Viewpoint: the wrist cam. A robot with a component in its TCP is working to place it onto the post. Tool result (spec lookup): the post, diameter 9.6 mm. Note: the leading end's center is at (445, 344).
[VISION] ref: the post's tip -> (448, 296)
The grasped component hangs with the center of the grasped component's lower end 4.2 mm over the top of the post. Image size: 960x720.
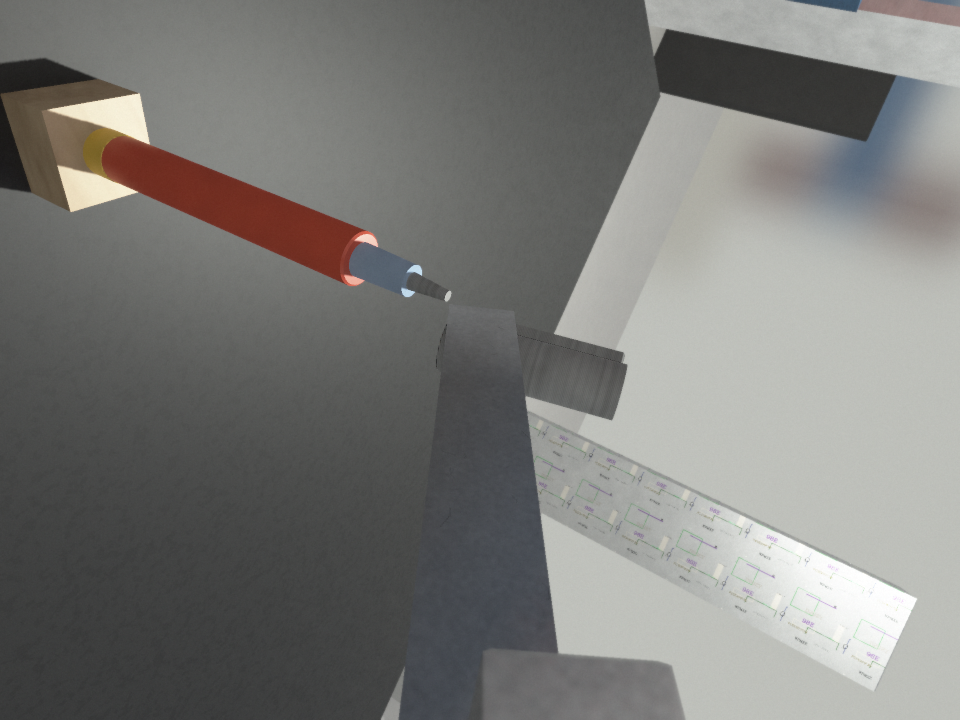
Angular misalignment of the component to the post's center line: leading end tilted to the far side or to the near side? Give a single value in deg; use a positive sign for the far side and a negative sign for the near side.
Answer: -12.9
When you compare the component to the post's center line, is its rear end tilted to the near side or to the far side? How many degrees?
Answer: Far side, 12.9°
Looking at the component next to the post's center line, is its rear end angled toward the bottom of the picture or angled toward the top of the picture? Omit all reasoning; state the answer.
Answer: Up
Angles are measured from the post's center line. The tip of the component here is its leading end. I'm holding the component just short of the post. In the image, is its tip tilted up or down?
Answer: Down
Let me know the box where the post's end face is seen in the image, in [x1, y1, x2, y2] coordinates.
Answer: [444, 290, 451, 301]
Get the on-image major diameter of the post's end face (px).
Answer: 12 px
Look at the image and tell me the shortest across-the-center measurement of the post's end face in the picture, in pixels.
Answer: 5 px
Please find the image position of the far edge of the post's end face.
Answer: (450, 297)
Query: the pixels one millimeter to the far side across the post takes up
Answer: 1.8
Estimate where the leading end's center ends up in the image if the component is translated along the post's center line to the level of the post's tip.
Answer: (431, 338)
